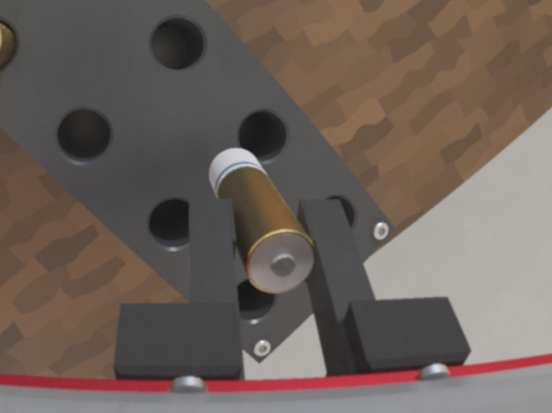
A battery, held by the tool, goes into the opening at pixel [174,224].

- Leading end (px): [234, 172]
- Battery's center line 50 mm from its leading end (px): [282, 263]
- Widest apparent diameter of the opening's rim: 51 px
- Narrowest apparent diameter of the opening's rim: 48 px
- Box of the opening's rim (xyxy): [149, 199, 199, 248]
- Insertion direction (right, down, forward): [-0.18, -0.25, 0.95]
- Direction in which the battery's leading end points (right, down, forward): [-0.11, -0.43, 0.90]
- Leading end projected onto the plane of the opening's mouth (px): [212, 158]
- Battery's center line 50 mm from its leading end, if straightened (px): [305, 218]
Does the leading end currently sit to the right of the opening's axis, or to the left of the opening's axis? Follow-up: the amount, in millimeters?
Right, 12.7 mm
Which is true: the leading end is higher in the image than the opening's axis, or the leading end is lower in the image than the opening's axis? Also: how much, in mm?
Higher, 21.7 mm
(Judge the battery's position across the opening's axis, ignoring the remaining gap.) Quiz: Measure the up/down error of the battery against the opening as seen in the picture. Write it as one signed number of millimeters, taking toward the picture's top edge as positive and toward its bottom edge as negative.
+21.7 mm
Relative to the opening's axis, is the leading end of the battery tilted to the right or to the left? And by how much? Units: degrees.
Right, 4°
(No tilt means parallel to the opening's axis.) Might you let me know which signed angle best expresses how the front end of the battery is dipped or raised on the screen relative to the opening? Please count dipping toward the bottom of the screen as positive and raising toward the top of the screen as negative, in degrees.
-11°
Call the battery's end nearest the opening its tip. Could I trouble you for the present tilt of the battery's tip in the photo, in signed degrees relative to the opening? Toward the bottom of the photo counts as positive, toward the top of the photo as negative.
-11°
